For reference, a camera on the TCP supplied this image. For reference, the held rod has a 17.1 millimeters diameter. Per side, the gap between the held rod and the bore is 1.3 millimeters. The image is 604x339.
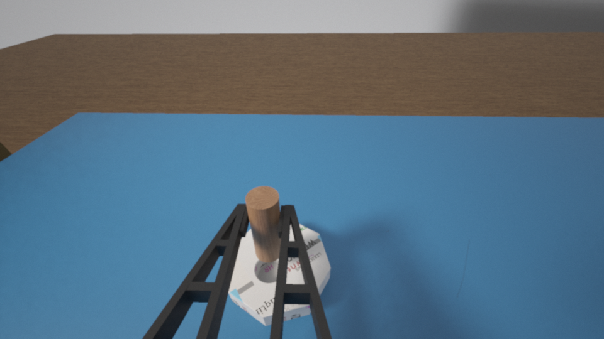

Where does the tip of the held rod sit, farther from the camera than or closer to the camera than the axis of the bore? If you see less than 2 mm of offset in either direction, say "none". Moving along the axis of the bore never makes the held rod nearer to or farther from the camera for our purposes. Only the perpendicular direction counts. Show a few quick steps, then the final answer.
Tip at (269, 250), bore at (270, 267)
Gap along the axis ≈ 12.8 mm
Pushed straight in, it lands at (271, 260)
Its miss has a component of 6.5 px farther from the camera
Scale that way ≈ 1.39 px/mm
Offset = 6.5 / 1.39 = 4.7 mm
=> farther
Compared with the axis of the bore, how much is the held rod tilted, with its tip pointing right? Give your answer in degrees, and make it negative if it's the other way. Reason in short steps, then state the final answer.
Tip at (269, 250)
30 mm back along its center line: (265, 218)
If it were straight, that would be at (263, 220)
The difference has a component of 2.0 px right
At about 1.85 px/mm, that's 2.0 / 1.85 = 1.1 mm
Its upper end leans asin(1.1 / 30) = 2° that way, so its tip points left
=> -2
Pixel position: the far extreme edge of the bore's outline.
(267, 254)
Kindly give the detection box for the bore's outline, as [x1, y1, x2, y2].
[255, 254, 285, 282]
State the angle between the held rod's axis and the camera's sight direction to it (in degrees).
34
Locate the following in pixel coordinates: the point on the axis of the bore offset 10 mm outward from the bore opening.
(268, 259)
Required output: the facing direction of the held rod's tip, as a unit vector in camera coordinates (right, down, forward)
[-0.01, 0.78, 0.63]
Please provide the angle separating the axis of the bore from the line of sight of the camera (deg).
29
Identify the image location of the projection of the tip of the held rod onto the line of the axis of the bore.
(268, 257)
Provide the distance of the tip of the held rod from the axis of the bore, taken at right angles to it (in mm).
4.8
